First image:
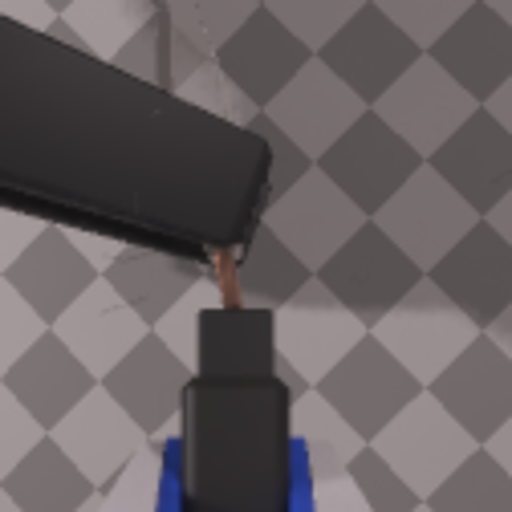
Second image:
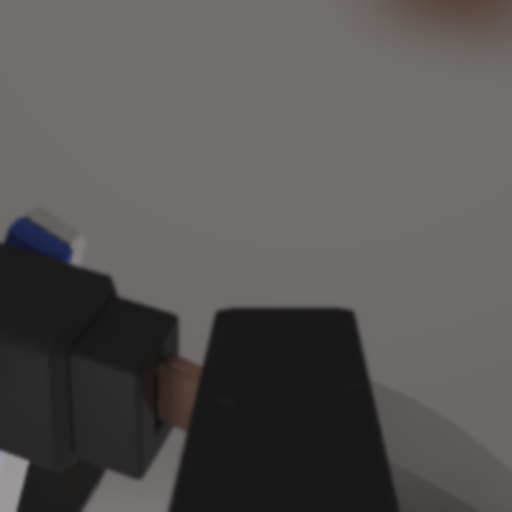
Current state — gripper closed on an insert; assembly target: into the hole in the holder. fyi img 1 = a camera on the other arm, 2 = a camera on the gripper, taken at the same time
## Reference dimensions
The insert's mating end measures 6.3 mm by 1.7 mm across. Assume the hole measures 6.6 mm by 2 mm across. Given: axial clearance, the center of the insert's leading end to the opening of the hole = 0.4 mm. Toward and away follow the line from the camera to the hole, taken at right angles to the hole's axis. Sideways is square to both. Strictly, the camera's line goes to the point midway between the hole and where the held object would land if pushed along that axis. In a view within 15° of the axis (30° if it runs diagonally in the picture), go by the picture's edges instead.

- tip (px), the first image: [234, 310]
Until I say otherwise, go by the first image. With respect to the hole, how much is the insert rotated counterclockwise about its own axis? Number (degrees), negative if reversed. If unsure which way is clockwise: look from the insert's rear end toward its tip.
-5
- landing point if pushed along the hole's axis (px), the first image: [234, 313]
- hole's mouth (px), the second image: [161, 397]
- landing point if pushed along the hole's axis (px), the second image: [160, 383]
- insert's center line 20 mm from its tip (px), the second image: [366, 483]
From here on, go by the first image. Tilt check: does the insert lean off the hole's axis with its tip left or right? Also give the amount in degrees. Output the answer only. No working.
right, 10 degrees
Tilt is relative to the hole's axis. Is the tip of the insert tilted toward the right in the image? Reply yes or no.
yes
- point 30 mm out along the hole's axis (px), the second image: [497, 510]
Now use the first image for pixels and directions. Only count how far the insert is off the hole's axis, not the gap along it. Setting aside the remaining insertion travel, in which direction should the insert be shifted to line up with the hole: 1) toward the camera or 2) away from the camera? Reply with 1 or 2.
1
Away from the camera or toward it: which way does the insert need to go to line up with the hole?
toward
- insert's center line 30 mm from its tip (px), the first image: [186, 43]
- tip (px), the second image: [164, 385]
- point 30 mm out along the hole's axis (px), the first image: [235, 34]
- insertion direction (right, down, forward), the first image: [0.00, 0.99, -0.10]
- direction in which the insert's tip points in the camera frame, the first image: [0.17, 0.98, -0.14]
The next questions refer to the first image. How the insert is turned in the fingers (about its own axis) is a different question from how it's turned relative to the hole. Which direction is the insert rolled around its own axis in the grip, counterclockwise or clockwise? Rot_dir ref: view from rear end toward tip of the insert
clockwise
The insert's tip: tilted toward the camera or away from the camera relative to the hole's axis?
toward
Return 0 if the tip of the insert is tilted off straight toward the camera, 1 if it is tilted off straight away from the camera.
0
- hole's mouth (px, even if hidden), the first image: [235, 312]
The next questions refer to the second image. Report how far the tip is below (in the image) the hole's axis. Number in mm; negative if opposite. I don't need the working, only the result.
-1
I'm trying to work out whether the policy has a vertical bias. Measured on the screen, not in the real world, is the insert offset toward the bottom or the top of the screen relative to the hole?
Top
